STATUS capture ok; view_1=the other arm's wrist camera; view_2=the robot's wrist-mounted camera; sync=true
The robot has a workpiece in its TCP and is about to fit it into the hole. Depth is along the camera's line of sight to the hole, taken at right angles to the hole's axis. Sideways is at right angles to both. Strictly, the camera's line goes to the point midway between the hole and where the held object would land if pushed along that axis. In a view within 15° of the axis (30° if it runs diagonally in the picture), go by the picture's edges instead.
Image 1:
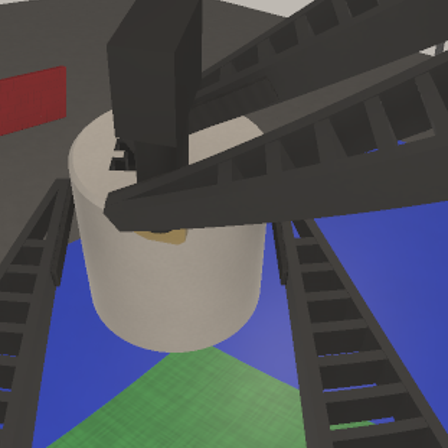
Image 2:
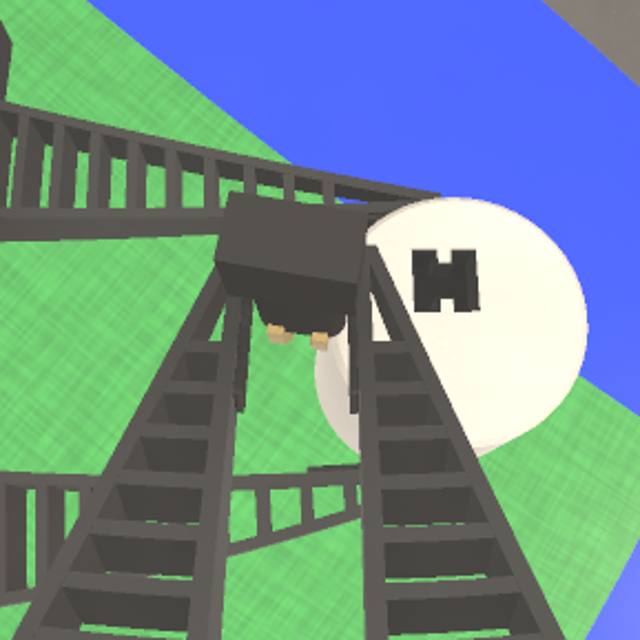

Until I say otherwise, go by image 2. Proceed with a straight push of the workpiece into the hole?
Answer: No. Swing the workpiece's rear end 4° right and 2° away from the camera, pivoting on its leading end. Twist it 10° counterclockwise, as seen from its rear end. Move the workpiece 17.7 mm right and 15.6 mm away from the camera. Then slide it straight in.
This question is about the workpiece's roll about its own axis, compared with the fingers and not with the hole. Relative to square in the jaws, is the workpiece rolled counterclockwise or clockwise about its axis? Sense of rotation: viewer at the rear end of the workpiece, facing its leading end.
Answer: Clockwise
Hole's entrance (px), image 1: (138, 154)
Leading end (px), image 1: (166, 230)
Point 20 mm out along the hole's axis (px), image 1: (132, 69)
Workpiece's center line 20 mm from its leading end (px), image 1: (162, 143)
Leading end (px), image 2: (304, 324)
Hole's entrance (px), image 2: (445, 280)
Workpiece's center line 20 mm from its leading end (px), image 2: (299, 289)
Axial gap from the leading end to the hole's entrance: 1.0 mm
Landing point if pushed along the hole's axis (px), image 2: (304, 326)
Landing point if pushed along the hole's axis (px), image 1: (166, 234)
